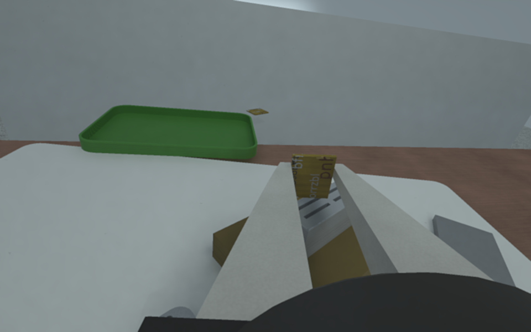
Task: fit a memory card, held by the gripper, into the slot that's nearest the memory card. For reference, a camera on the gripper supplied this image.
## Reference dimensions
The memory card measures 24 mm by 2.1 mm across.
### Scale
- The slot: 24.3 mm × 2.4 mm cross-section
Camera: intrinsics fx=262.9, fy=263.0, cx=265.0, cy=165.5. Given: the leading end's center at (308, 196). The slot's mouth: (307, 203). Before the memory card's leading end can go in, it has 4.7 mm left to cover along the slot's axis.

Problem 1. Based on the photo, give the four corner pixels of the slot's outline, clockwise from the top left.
(293, 209), (318, 196), (321, 198), (296, 211)
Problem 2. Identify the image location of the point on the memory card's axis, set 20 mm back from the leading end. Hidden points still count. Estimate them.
(311, 172)
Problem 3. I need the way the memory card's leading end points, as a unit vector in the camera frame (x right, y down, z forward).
[-0.01, 0.78, 0.62]
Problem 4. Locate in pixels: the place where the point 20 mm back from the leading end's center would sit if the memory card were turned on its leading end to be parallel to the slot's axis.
(314, 169)
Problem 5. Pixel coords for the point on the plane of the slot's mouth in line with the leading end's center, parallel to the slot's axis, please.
(306, 203)
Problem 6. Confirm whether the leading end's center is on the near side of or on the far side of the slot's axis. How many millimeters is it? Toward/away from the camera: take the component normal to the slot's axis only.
far side, 0.5 mm
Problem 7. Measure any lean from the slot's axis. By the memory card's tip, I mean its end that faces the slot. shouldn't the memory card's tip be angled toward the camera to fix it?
yes
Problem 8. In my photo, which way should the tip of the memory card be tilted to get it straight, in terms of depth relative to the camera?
Toward the camera
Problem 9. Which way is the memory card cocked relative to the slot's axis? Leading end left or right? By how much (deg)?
right, 3°
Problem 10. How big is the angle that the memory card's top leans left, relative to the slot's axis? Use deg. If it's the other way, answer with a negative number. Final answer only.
3
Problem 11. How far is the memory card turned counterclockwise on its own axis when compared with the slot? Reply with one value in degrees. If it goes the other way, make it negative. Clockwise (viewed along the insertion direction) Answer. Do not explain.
-44
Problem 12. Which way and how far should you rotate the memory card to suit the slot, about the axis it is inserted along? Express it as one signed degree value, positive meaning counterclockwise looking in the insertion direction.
+44°
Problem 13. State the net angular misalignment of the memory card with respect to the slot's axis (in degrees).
11°
